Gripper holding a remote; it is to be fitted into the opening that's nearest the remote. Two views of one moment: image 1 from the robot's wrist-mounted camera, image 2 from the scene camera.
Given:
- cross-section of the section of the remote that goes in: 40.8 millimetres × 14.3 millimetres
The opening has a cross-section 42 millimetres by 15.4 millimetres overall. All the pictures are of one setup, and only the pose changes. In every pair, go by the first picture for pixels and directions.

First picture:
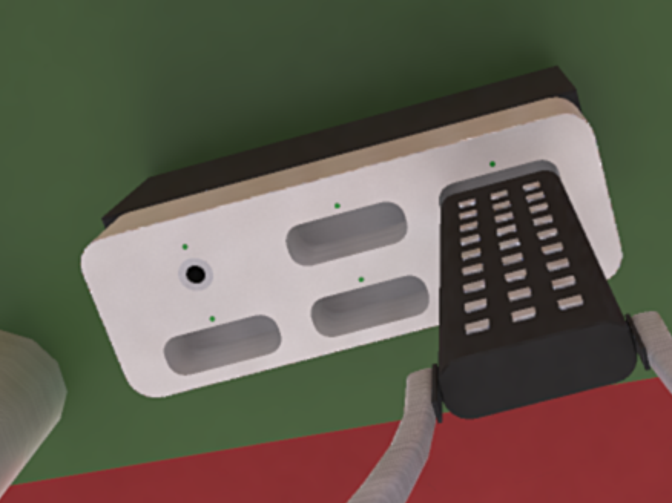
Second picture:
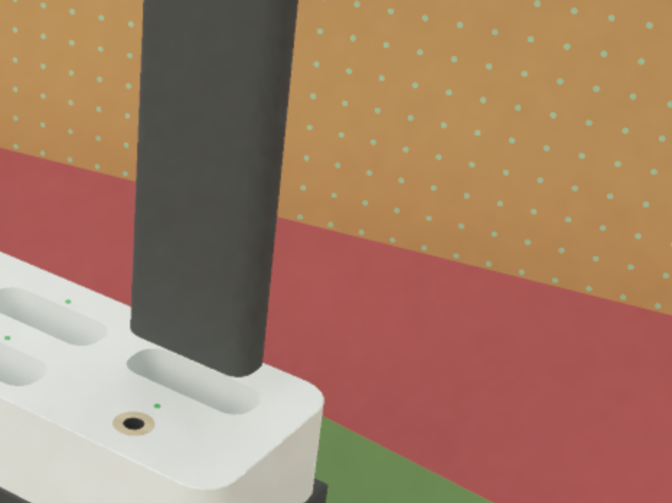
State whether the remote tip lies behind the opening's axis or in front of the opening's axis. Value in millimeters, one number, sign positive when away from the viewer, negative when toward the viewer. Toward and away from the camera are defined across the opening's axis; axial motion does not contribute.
0
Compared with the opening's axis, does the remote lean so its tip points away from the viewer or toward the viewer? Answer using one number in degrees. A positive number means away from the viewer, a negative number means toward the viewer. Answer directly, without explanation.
0.0
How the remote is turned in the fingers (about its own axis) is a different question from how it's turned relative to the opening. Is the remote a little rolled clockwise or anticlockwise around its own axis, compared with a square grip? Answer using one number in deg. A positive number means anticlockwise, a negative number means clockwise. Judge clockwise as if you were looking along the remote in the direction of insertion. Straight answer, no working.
0.0
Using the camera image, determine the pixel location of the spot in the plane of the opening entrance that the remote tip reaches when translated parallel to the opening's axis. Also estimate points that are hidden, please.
(500, 193)
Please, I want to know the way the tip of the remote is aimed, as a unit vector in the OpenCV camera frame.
[-0.02, -0.29, 0.96]
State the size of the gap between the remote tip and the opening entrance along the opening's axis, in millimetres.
11 mm

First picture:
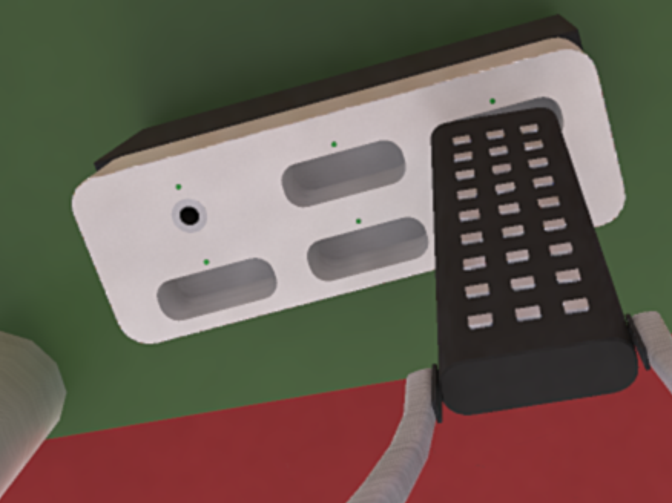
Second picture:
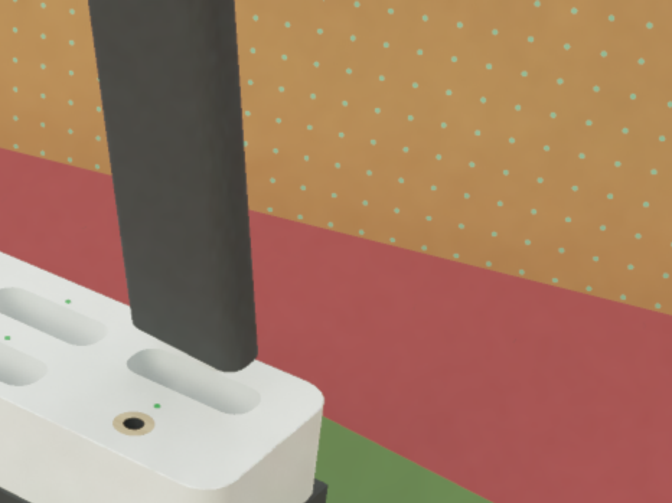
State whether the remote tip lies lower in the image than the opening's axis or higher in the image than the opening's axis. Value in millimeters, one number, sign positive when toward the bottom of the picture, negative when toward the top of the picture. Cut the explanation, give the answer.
-2
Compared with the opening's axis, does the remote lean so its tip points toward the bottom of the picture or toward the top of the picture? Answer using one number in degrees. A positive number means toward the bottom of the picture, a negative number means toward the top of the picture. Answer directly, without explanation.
-11.3
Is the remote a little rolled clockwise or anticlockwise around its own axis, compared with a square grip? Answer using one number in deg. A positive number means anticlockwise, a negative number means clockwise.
-5.6
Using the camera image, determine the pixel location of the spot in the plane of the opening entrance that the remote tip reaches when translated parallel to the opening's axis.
(492, 127)
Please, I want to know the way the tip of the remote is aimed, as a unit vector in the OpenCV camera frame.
[-0.05, -0.47, 0.88]
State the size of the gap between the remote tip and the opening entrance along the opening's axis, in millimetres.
13 mm

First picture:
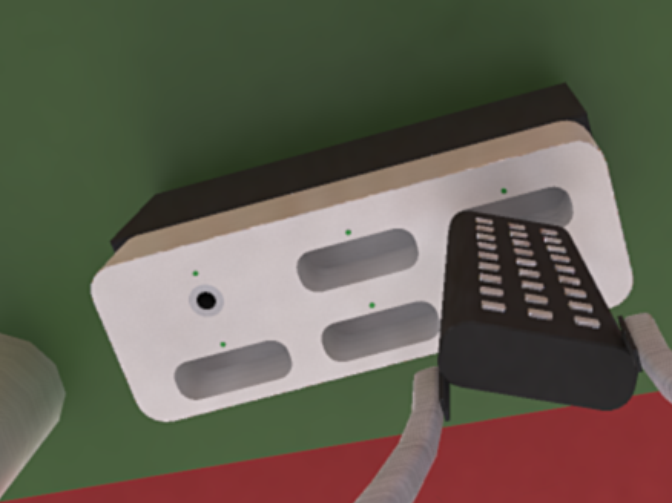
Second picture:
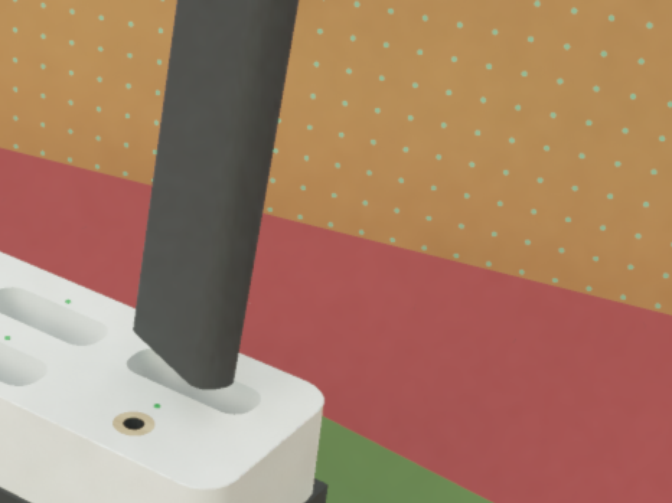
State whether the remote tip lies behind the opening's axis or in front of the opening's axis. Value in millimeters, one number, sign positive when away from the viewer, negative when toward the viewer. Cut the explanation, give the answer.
3
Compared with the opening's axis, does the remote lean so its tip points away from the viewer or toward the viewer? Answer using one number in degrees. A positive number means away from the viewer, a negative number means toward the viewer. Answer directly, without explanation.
7.3
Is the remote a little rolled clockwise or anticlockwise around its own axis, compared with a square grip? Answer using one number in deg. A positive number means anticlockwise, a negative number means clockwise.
-25.1
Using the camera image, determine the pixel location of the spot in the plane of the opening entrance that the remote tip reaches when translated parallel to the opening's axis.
(507, 230)
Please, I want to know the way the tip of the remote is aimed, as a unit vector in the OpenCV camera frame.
[0.00, -0.19, 0.98]
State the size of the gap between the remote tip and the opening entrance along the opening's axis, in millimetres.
9 mm

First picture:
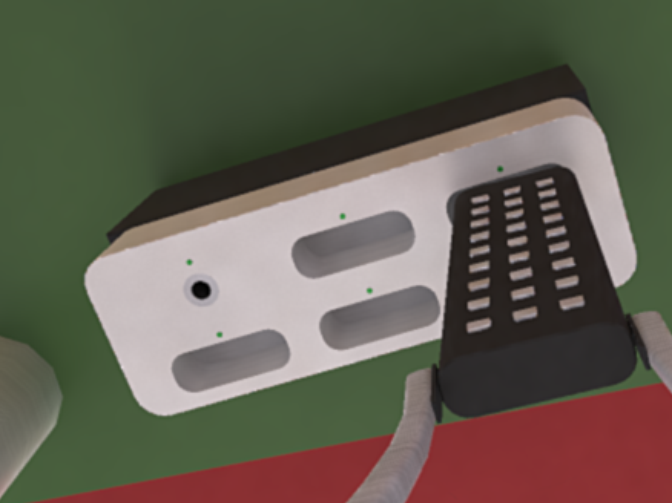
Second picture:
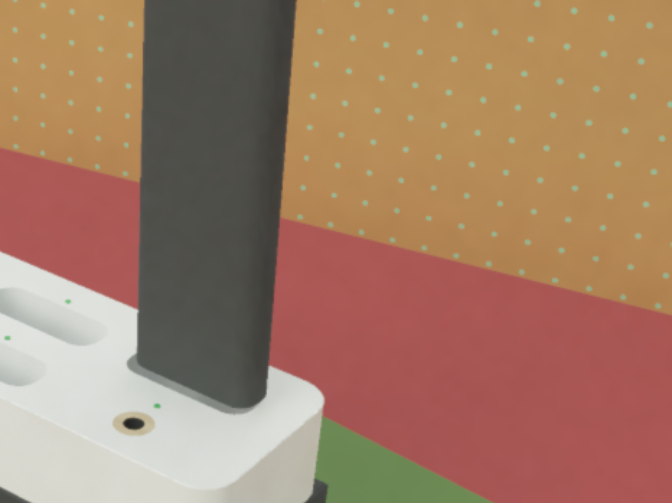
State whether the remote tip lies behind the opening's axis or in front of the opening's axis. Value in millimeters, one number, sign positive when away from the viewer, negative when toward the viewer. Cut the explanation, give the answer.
0
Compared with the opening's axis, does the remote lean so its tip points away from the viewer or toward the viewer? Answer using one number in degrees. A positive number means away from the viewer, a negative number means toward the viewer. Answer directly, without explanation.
-0.1
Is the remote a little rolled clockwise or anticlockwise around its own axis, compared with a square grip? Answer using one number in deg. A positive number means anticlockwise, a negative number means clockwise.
0.0
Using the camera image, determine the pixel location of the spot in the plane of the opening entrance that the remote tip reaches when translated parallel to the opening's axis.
(516, 196)
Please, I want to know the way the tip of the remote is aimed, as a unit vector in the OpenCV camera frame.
[0.02, -0.30, 0.95]
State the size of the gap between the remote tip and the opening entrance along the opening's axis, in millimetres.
2 mm
